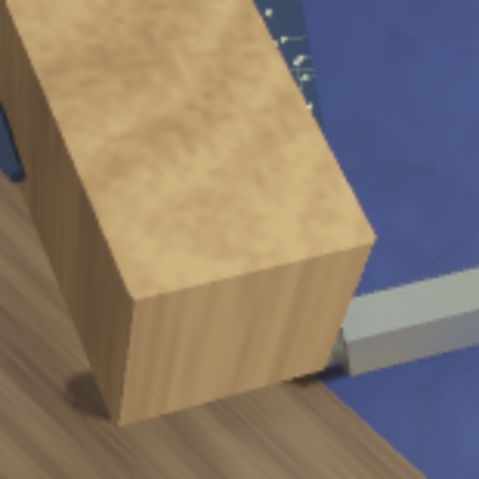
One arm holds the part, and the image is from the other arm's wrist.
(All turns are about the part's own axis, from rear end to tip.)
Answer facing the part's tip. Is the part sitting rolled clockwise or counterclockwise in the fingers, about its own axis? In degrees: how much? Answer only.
Clockwise, 21.1°

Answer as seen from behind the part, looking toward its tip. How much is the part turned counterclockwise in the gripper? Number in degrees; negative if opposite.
21.1
